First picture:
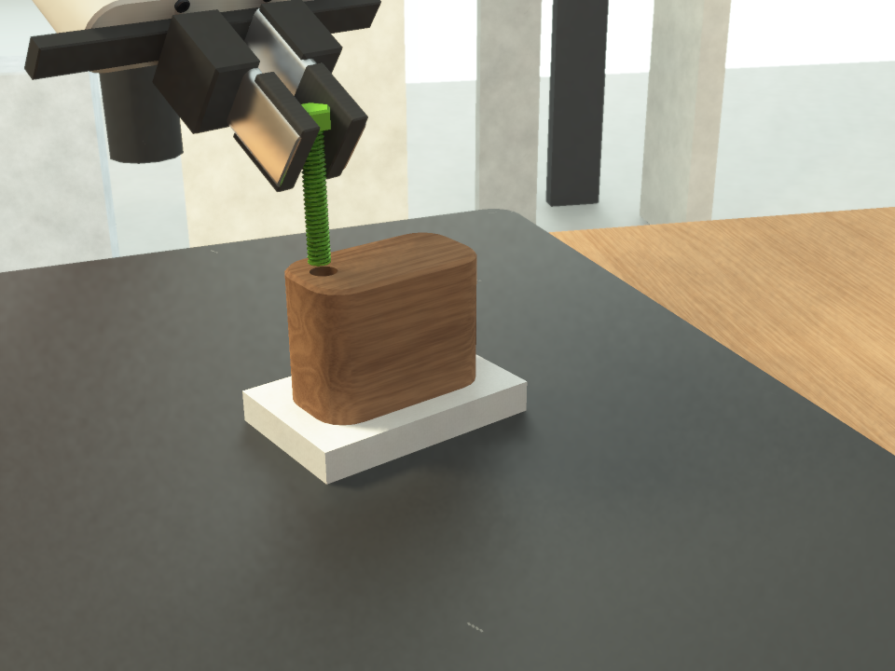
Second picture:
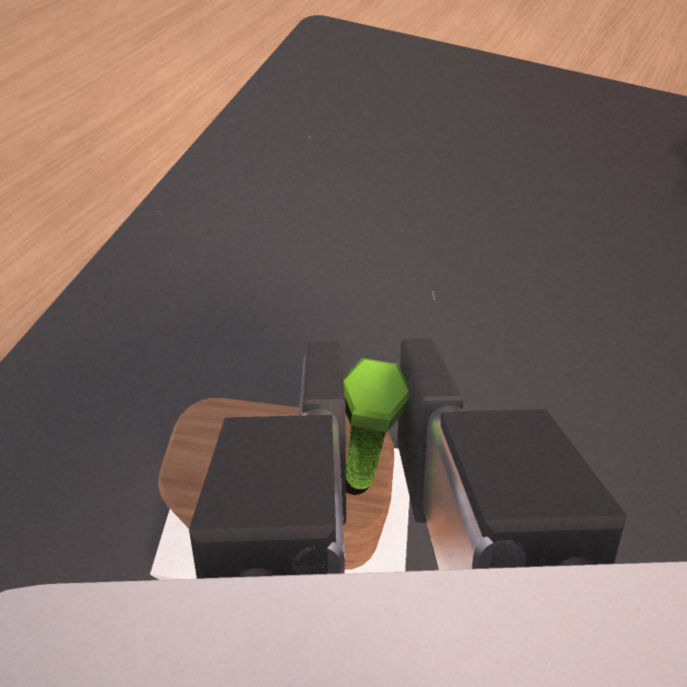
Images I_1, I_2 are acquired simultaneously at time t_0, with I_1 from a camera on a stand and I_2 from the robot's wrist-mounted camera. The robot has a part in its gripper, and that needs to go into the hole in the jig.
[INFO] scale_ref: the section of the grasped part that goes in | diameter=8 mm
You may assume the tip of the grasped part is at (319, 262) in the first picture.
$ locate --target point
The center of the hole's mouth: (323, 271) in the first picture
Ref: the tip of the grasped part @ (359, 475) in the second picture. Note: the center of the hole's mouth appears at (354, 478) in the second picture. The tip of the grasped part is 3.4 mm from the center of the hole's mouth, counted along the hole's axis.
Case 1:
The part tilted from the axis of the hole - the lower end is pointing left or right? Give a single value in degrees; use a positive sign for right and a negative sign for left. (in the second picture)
-1
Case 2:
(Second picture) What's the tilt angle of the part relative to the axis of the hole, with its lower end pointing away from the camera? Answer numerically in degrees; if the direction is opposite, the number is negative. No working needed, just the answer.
0
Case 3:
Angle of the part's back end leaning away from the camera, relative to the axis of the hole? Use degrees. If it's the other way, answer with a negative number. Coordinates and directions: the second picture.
0
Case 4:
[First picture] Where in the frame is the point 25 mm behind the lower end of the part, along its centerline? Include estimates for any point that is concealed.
(314, 189)
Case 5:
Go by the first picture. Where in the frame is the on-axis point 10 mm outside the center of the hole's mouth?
(322, 242)
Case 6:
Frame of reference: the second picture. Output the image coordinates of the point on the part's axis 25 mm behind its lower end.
(366, 439)
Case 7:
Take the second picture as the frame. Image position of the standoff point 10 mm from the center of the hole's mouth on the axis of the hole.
(356, 466)
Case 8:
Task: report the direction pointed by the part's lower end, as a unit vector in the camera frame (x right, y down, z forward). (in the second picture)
[-0.03, 0.54, 0.84]
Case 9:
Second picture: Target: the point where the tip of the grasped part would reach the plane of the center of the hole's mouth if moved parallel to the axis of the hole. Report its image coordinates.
(359, 479)
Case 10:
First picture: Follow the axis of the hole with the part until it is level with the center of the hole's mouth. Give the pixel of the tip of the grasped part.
(320, 272)
